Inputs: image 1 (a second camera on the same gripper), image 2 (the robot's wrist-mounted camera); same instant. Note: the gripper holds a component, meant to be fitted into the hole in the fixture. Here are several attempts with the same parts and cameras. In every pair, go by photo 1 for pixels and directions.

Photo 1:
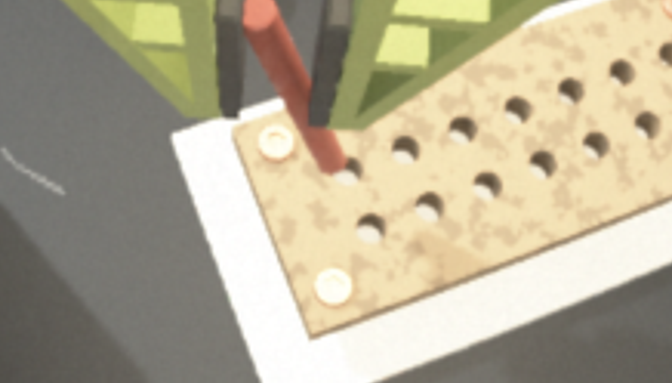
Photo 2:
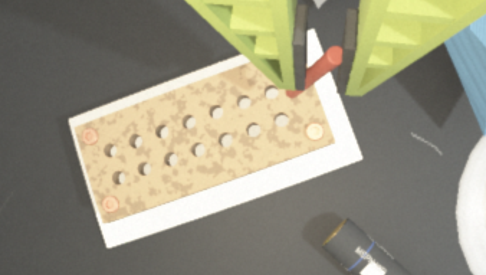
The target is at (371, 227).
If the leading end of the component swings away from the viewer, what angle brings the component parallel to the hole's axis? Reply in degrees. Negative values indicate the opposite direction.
-4
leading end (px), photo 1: (331, 161)
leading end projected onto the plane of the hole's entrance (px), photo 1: (321, 205)
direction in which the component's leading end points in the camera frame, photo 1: [0.20, 0.35, 0.91]

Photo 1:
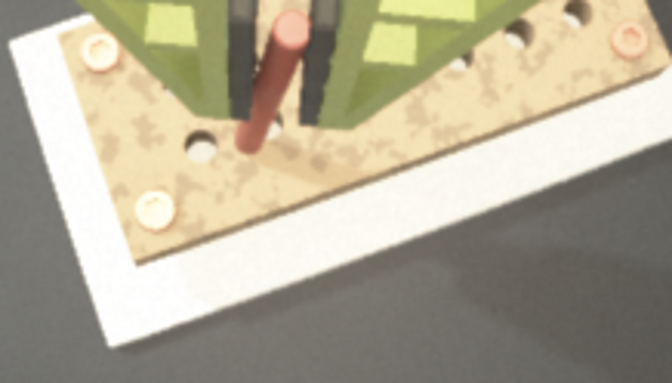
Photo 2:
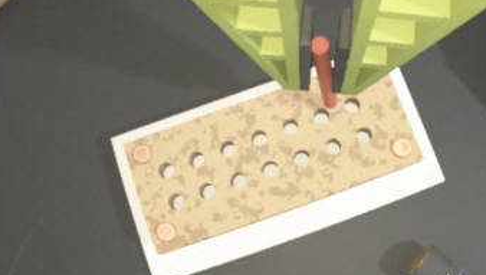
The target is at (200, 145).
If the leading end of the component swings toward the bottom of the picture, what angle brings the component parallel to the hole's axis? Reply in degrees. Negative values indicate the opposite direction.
1
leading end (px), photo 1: (248, 141)
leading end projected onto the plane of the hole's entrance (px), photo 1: (248, 145)
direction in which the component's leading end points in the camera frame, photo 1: [-0.12, 0.25, 0.96]

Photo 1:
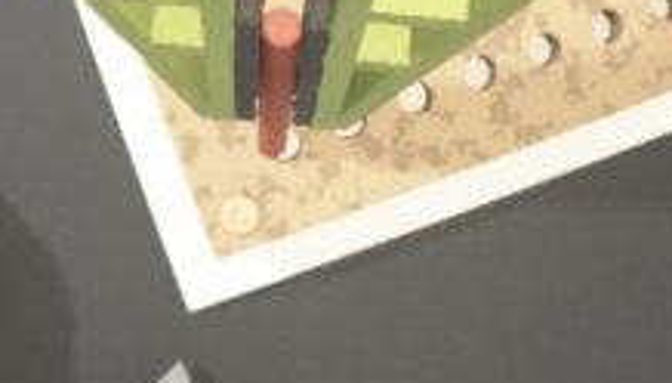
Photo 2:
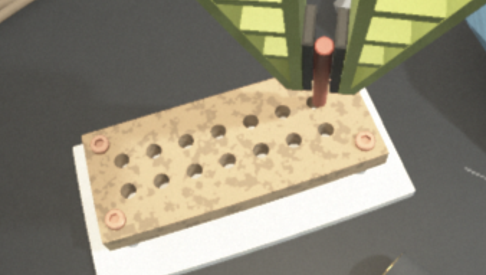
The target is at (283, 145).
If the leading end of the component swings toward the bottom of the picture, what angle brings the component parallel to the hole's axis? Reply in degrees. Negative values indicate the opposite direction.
-17
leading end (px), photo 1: (271, 144)
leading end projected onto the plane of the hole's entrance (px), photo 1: (271, 144)
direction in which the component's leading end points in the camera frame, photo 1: [-0.03, 0.27, 0.96]

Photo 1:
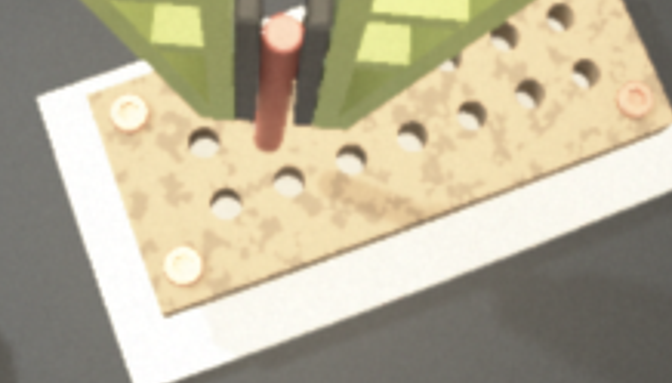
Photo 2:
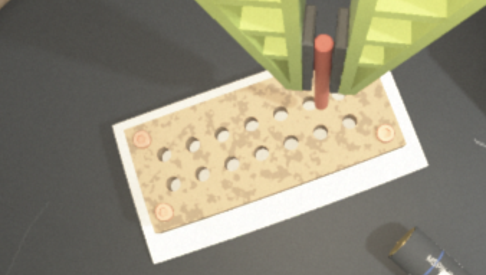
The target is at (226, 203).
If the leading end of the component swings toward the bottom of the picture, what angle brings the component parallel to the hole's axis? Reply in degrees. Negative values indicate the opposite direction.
2
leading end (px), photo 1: (268, 138)
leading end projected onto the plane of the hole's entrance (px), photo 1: (266, 160)
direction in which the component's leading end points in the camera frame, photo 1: [-0.04, 0.24, 0.97]

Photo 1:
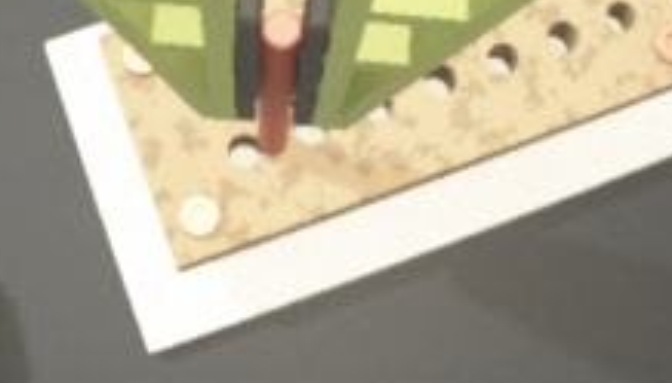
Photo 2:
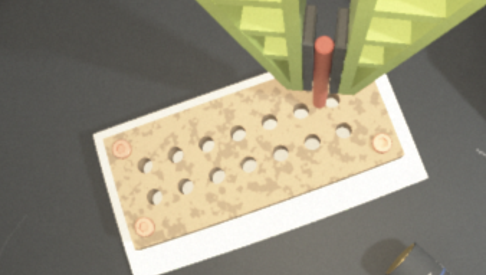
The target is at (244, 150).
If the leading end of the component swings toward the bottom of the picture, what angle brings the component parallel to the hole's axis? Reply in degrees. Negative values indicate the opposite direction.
0
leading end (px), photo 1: (272, 142)
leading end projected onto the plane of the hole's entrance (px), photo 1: (271, 144)
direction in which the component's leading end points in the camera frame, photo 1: [-0.03, 0.26, 0.97]
